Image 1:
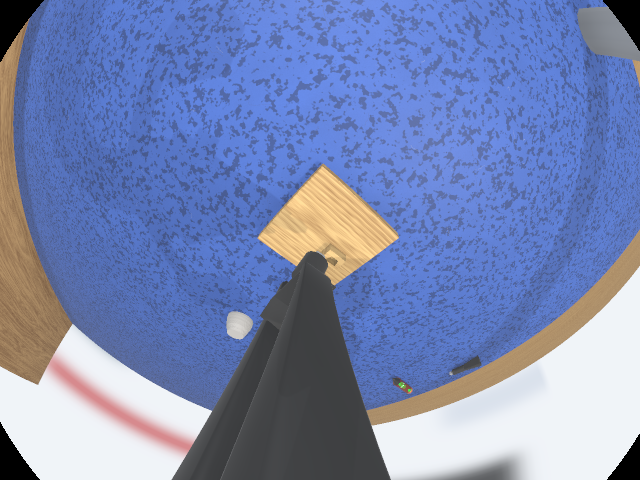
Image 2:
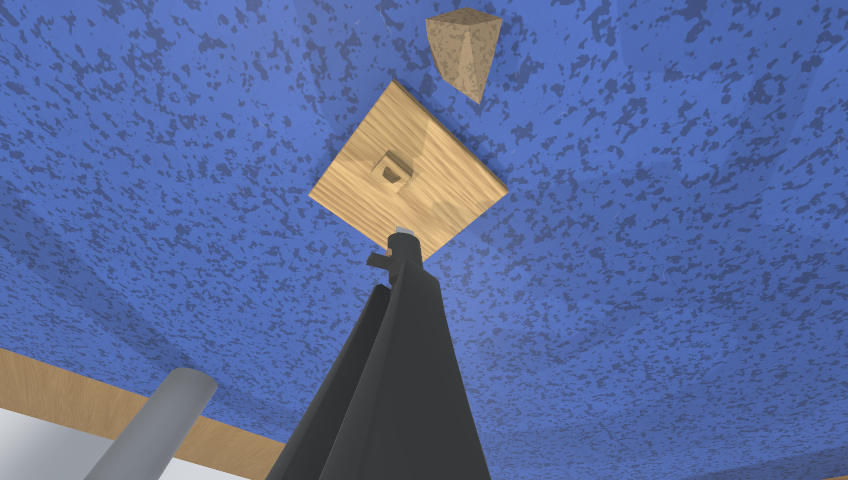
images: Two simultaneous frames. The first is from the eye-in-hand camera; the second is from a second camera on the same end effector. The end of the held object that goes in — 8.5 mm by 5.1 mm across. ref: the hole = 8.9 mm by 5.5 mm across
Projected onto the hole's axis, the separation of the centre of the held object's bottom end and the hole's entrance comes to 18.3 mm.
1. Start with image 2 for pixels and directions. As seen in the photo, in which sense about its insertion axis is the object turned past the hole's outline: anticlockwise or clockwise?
anticlockwise

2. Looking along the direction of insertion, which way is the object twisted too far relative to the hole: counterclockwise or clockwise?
counterclockwise

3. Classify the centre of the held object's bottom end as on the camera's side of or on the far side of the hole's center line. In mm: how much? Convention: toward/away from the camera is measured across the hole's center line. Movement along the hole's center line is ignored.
far side, 15.1 mm

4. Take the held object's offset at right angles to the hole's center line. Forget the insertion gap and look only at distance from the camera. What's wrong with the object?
Too far from the camera.

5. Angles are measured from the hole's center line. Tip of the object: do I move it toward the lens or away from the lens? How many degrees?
Away from the lens, 6°

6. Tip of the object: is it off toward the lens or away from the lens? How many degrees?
Toward the lens, 6°

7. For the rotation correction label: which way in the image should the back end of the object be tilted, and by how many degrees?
Left, 14°

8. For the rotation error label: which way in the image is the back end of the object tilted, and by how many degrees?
Right, 14°
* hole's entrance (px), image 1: (332,260)
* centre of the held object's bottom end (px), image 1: (319,256)
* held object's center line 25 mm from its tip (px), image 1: (306,278)
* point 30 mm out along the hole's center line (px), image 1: (330,291)
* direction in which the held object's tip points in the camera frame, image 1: [0.26, -0.40, 0.88]
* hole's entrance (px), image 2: (390,175)
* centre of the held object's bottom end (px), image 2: (403,231)
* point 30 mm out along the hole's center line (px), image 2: (376,208)
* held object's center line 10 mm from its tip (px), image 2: (404,248)
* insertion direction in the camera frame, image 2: [0.07, -0.58, 0.81]
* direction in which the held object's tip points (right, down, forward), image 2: [-0.12, -0.71, 0.69]
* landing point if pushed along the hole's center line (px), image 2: (408,210)
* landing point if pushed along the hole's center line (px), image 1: (321,239)

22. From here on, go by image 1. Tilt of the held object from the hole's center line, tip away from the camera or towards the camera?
away

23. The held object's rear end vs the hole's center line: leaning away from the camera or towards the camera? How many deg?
towards, 10°

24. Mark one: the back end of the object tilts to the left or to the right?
left

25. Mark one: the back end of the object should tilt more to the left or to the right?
right
